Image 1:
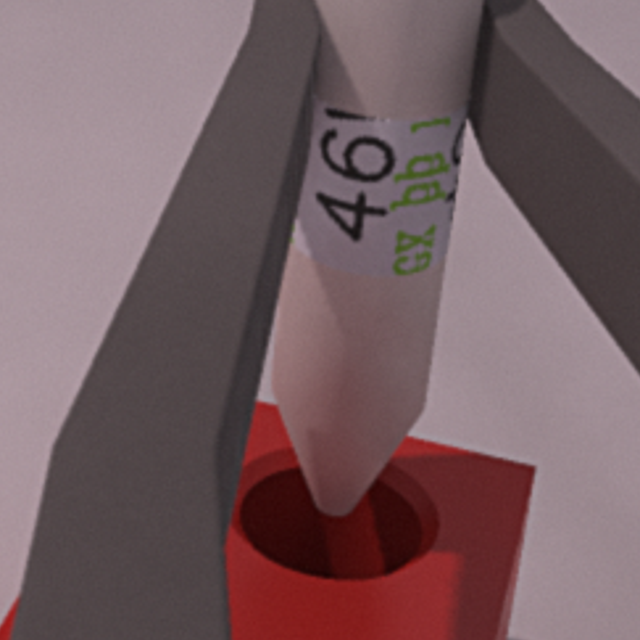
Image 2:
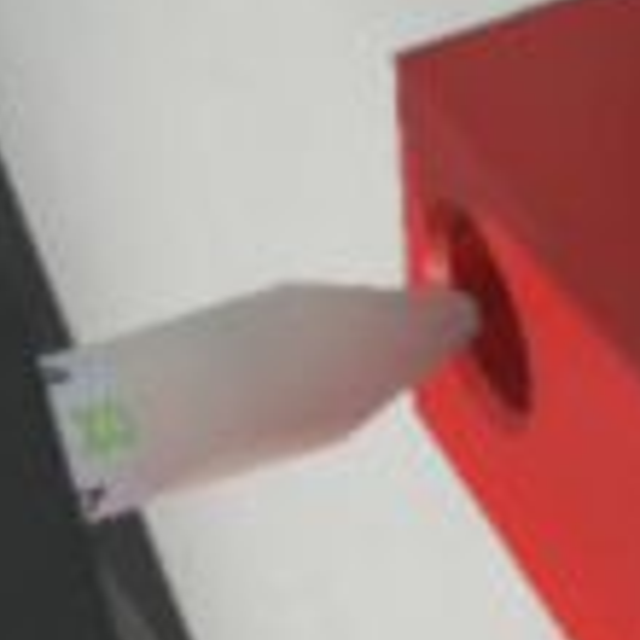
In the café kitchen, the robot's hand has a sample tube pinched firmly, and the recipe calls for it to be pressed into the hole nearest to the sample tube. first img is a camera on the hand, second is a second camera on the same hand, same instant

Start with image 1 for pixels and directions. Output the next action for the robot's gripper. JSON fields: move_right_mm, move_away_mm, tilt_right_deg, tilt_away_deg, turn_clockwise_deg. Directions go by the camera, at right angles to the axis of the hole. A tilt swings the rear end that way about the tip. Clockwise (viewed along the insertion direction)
{"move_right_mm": -0.2, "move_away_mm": -0.9, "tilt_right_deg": 0, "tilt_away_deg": 0, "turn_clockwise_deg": 0}
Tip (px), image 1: [334, 503]
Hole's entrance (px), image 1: [331, 509]
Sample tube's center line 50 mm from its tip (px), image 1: [382, 107]
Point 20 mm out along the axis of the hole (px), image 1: [349, 360]
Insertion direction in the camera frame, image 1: [-0.04, 0.91, 0.42]
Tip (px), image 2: [469, 313]
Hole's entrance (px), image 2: [475, 319]
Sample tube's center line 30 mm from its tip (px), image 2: [169, 407]
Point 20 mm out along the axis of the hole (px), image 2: [272, 383]
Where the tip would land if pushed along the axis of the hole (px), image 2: [471, 313]
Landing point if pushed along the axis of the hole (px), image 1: [334, 504]
